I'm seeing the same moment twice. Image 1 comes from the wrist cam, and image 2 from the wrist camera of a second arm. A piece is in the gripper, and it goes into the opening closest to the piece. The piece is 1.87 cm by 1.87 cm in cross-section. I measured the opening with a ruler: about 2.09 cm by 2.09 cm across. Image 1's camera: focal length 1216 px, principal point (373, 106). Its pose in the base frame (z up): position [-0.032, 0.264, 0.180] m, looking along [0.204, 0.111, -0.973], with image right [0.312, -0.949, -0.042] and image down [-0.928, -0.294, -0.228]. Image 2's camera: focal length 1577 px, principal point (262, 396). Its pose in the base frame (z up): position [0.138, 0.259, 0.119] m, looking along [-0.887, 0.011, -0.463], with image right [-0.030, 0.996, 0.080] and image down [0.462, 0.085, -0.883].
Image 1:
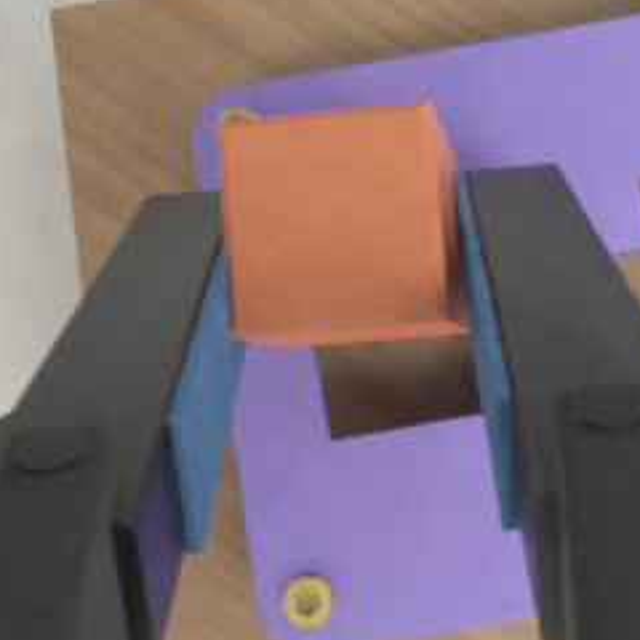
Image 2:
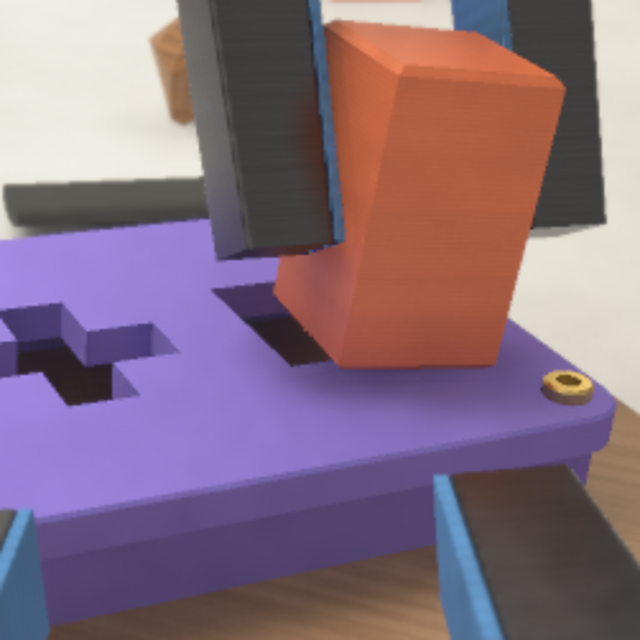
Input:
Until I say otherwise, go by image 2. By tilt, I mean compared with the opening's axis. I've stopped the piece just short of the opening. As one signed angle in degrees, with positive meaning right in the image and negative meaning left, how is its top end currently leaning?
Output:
5°
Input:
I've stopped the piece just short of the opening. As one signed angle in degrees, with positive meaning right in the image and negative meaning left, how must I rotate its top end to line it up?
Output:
-5°
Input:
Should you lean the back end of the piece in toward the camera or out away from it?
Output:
toward
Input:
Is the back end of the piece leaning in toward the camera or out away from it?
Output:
away
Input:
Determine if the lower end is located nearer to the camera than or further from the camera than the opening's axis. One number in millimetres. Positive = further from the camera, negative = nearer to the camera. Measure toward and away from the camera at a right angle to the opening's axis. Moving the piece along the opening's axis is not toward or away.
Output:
-6.2
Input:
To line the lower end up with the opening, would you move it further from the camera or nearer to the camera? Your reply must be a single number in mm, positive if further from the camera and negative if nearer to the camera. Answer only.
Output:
6.2
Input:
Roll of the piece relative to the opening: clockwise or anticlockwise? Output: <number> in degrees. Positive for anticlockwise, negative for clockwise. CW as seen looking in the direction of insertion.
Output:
-6
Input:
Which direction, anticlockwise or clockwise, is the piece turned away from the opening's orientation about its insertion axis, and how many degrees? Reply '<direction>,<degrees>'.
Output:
clockwise,6
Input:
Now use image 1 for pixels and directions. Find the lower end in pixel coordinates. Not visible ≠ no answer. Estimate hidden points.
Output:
(379, 253)
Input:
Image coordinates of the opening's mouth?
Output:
(407, 327)
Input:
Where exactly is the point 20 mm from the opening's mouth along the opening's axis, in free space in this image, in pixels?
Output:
(403, 316)
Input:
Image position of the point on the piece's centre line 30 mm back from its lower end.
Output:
(332, 220)
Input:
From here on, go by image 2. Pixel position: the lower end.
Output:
(380, 335)
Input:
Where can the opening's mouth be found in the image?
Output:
(330, 315)
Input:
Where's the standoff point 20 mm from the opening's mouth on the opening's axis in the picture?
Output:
(349, 147)
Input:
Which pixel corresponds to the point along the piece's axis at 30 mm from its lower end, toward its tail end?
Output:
(438, 69)
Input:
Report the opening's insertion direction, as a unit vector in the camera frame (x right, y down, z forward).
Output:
[-0.08, 0.88, 0.46]
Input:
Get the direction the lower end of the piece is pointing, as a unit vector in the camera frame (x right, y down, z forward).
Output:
[-0.17, 0.89, 0.42]
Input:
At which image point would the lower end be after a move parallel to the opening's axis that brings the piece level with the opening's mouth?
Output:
(379, 344)
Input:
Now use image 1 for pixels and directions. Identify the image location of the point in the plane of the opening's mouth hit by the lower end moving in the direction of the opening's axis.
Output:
(379, 254)
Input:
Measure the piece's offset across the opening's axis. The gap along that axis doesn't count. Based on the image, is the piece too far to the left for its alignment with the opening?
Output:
Yes
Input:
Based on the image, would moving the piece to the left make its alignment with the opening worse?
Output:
Yes
